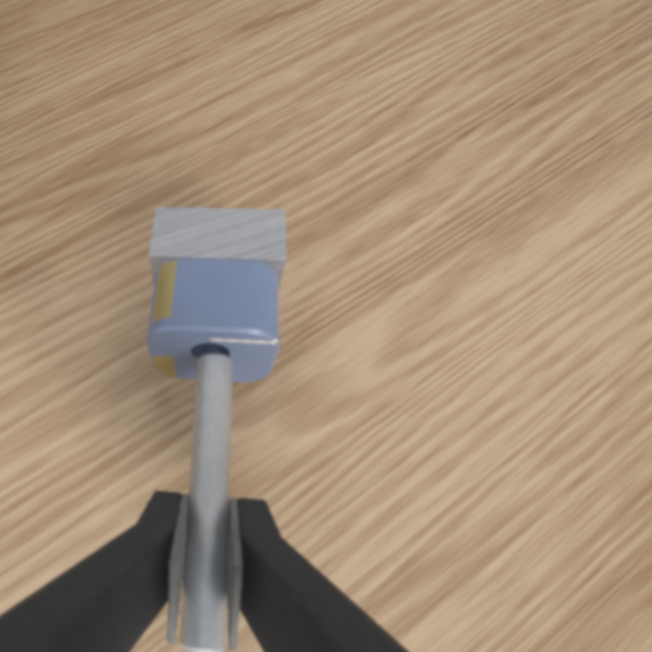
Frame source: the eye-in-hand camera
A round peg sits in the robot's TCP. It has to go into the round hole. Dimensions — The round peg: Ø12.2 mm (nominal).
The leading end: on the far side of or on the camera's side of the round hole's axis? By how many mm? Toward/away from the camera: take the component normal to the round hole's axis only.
1.2 mm to the camera's side
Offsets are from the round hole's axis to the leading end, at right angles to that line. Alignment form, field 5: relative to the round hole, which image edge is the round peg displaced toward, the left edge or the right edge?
Right edge
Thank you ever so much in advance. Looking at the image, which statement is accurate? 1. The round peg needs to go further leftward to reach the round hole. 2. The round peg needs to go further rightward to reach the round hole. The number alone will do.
1
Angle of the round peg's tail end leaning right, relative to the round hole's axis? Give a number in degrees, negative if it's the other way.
1
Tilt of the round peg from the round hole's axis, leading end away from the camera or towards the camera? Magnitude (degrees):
0°
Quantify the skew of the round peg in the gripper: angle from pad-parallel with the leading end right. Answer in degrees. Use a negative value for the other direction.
-1
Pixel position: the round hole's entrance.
[210, 352]
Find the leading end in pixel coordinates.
[214, 357]
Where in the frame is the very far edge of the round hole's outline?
[209, 361]
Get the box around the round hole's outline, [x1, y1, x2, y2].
[190, 342, 230, 361]
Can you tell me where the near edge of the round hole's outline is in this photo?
[210, 343]
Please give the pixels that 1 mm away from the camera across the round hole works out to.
1.3
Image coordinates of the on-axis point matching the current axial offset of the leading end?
[209, 359]
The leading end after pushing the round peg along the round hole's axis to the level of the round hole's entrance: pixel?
[215, 351]
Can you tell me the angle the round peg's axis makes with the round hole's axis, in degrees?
1
